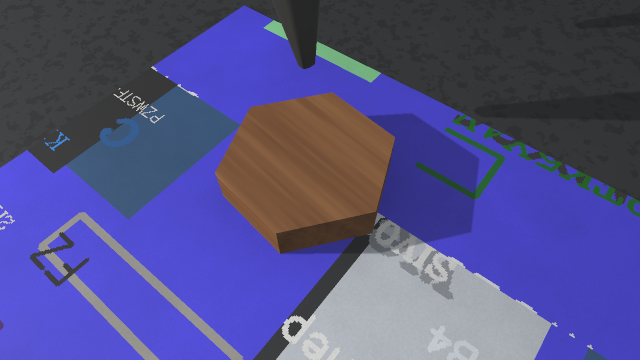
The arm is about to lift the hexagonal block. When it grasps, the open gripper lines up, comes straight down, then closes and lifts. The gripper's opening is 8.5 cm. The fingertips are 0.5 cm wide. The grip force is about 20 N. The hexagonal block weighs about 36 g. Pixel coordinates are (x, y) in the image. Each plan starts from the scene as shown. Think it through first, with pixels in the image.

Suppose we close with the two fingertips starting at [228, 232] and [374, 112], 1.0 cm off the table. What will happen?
Way in: clear.
The fingers overlap it by 0.7 cm from their tips.
Width at the pads: 6.3 cm
Once gripped, the pads press on it head-on.
Weight: about 36 g
Center of mass: [308, 166], 0.2 cm horizontally from the middle of where it's gripped
The pads can hold that.
Answer: It's held firmly, and lifts cleanly.

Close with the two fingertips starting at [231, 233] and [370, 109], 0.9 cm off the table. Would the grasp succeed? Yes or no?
Way in: clear.
The fingers overlap it by 0.7 cm from their tips.
Width at the pads: 6.4 cm
Once gripped, the pads press on it about 5° from head-on.
Weight: about 36 g
Center of mass: [308, 166], 0.2 cm horizontally from the middle of where it's gripped
The pads can hold that.
Answer: Yes

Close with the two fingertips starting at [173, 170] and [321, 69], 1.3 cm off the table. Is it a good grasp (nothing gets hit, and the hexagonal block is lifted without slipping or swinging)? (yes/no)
Way in: clear.
The fingers overlap it by 0.4 cm from their tips.
They meet a corner or a slope.
That's too steep for friction to hold.
Answer: no
